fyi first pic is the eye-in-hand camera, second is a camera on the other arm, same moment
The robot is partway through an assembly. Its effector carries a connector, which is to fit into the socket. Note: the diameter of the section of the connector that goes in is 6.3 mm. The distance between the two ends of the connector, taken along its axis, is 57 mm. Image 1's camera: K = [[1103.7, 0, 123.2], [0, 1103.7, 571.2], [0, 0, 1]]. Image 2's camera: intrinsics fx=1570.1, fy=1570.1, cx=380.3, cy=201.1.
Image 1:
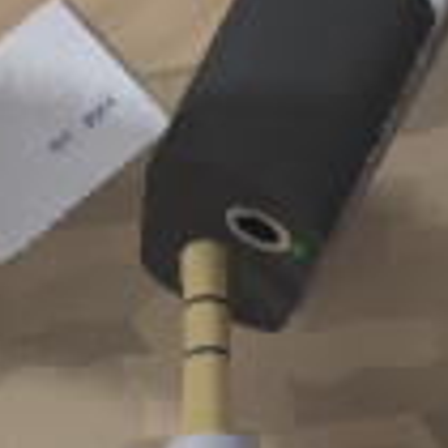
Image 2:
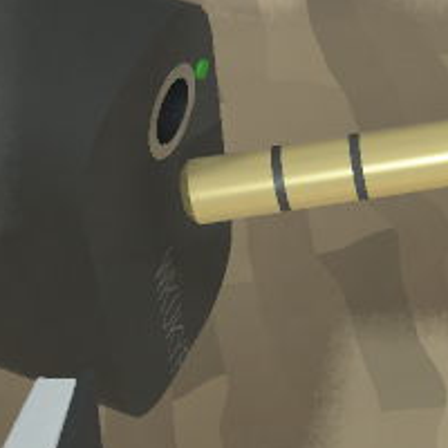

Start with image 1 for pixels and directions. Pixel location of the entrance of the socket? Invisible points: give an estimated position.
[258, 229]

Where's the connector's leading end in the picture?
[204, 247]

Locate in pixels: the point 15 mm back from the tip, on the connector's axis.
[206, 346]

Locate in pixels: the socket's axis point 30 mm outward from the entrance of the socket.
[160, 423]

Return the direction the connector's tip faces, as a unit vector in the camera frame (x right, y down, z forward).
[0.00, -0.97, 0.25]

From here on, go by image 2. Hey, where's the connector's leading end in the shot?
[185, 193]

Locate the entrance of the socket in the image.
[172, 111]

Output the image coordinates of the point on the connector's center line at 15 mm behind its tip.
[338, 169]

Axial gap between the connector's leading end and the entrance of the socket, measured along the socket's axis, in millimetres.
3.9 mm

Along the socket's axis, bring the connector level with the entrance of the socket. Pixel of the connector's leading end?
[149, 181]

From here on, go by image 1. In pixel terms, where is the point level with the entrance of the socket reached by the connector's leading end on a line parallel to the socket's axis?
[216, 223]

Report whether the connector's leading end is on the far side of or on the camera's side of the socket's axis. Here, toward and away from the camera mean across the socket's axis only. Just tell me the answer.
far side

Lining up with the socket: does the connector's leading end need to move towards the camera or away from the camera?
towards

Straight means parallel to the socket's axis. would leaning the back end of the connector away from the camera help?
yes

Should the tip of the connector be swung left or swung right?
It should be swung right.

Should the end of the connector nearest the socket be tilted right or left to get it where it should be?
right

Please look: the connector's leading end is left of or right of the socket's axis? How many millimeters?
left, 5.4 mm
